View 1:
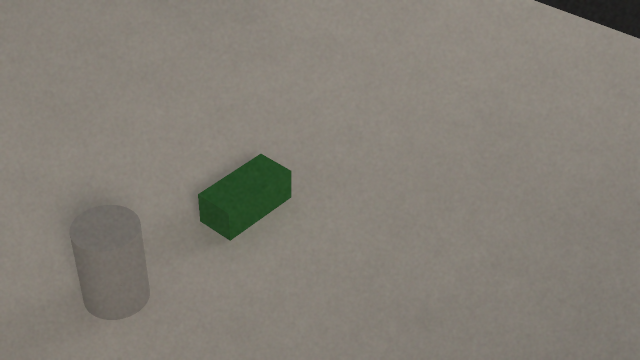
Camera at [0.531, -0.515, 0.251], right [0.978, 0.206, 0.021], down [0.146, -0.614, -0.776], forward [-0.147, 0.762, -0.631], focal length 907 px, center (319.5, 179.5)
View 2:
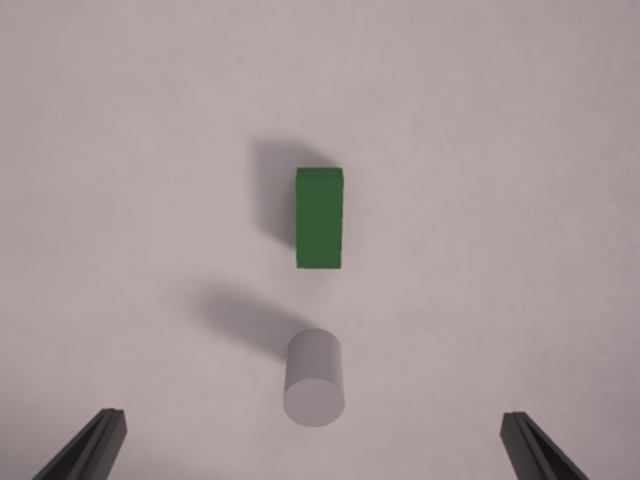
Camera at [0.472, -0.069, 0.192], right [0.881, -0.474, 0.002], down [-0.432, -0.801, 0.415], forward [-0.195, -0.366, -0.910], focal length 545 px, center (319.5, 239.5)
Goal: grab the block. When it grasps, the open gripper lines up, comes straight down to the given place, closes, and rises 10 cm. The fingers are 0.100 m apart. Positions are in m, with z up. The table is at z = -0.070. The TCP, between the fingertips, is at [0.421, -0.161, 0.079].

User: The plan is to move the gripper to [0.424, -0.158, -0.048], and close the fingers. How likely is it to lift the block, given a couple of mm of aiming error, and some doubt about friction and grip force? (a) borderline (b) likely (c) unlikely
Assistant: c
